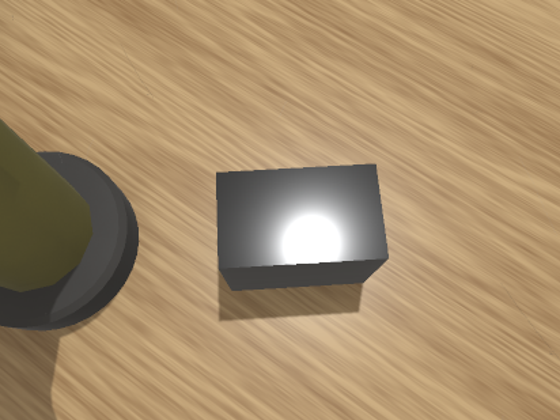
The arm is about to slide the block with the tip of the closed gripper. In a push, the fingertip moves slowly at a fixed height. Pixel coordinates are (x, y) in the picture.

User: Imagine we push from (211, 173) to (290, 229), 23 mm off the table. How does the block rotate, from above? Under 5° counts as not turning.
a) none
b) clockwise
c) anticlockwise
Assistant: c
